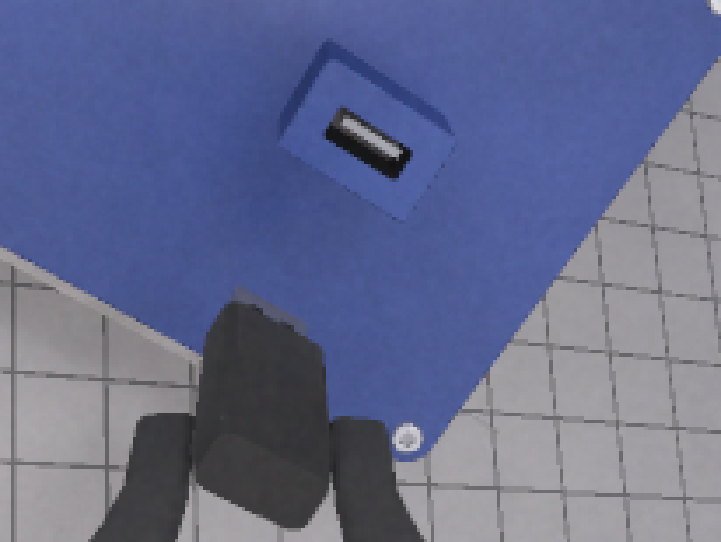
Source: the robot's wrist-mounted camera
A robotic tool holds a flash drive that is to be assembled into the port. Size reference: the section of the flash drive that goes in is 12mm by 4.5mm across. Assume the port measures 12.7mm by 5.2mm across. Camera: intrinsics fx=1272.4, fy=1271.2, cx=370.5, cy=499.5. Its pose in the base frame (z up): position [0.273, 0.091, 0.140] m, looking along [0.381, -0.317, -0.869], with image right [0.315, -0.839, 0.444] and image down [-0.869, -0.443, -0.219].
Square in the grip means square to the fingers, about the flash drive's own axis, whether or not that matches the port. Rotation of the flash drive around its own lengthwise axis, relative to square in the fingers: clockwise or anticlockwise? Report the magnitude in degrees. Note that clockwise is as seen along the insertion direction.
clockwise, 29°
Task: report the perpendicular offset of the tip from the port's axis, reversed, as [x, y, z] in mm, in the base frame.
[19.2, -0.5, 21.1]
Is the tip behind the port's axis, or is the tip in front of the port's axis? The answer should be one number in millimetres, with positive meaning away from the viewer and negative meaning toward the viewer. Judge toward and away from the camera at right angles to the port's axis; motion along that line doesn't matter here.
+22.7
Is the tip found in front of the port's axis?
no
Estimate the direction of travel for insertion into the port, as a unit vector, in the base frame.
[0.74, 0.00, -0.67]
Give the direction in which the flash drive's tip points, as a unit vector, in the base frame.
[0.74, 0.00, -0.67]
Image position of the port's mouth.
(368, 144)
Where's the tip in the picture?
(265, 315)
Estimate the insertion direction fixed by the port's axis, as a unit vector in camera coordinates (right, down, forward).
[-0.07, -0.50, 0.87]
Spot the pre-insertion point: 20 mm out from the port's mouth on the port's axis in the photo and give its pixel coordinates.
(377, 182)
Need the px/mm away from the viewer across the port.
6.9
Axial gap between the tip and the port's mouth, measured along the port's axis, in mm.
Can't tell exactly from nearly end-on: about 0 to 14 mm. A side view would settle it.
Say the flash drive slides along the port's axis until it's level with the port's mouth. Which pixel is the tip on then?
(265, 301)
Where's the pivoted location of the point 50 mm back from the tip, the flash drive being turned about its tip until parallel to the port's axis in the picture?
(262, 475)
